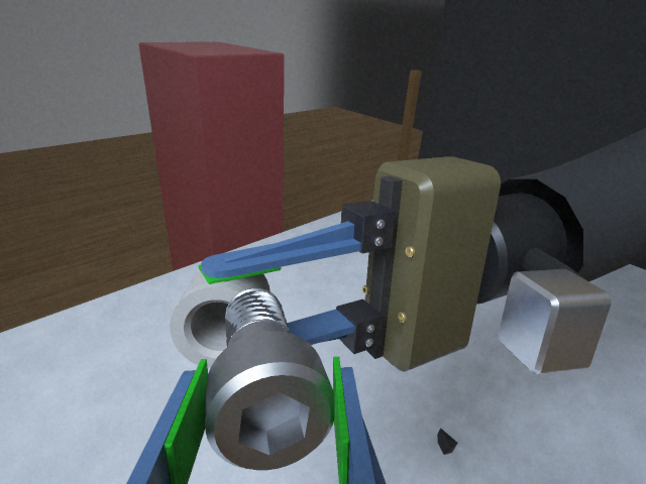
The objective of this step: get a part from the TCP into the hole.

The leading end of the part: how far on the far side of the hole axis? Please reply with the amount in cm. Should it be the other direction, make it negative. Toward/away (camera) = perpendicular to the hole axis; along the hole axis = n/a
-1.30

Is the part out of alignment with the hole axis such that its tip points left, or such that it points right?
left

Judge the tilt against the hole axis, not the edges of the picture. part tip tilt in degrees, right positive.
-10.2

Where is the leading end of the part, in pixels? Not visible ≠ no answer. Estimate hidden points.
(253, 312)

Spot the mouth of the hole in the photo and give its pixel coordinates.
(218, 329)

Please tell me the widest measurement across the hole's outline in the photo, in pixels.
57 px

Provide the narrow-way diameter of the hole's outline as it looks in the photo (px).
49 px

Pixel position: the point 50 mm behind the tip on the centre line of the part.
(272, 412)

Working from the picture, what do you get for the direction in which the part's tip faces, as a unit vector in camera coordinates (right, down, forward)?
[-0.24, -0.32, 0.91]

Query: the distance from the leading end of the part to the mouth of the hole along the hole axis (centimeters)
0.45 cm

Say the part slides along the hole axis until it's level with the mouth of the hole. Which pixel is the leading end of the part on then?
(255, 306)

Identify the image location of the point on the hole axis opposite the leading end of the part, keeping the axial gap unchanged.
(215, 336)

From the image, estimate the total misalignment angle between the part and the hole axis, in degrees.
10.5 deg
